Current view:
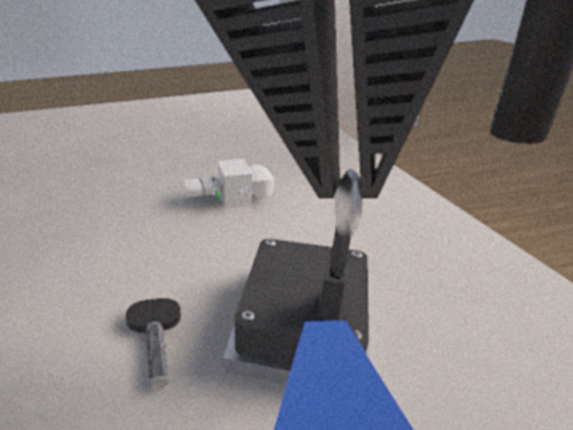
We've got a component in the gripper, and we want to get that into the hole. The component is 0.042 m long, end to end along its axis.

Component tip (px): [335, 268]
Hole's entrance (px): [335, 270]
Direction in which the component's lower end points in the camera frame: [0.05, 0.77, 0.63]
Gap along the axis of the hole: 4.7 mm
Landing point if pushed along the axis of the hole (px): [334, 278]
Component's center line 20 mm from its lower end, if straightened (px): [342, 223]

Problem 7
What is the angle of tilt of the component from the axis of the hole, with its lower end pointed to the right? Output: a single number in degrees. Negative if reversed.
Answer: -2

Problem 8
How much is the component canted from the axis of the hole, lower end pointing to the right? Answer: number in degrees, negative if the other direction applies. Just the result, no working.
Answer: -2

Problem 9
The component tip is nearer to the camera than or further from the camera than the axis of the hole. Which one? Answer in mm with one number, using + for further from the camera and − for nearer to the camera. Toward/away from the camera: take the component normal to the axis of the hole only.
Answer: -5.5

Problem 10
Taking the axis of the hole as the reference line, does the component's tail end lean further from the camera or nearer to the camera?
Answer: Nearer

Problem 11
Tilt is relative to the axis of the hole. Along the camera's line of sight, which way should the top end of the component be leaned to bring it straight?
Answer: Away from the camera

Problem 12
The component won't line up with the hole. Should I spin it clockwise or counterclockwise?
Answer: Spin it 20° clockwise.

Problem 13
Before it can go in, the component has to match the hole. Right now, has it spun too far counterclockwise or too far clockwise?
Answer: counterclockwise
